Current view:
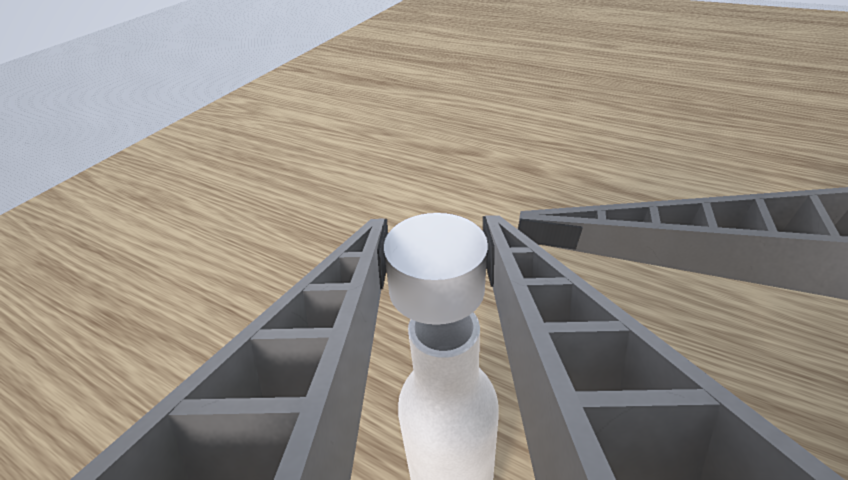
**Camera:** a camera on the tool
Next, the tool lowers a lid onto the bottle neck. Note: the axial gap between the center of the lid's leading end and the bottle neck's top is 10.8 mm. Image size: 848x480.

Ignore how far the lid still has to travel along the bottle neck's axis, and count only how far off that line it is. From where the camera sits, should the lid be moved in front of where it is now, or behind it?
in front
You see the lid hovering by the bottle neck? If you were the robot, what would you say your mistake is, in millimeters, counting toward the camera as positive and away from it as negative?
-3.4 mm
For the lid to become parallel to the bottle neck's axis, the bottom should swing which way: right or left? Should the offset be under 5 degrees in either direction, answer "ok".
ok
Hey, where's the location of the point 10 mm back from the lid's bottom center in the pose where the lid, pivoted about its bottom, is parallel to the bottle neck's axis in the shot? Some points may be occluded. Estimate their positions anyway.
(434,259)
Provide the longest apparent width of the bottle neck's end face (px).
72 px
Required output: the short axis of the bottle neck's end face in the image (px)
57 px
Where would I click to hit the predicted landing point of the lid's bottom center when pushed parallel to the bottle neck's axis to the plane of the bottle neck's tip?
(438,316)
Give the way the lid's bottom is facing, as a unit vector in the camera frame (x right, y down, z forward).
[0.04, 0.77, 0.63]
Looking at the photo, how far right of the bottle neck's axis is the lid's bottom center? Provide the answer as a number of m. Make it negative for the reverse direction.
-0.0012
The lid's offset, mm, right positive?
-1.2 mm
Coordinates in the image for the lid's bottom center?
(436,288)
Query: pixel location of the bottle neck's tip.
(443,326)
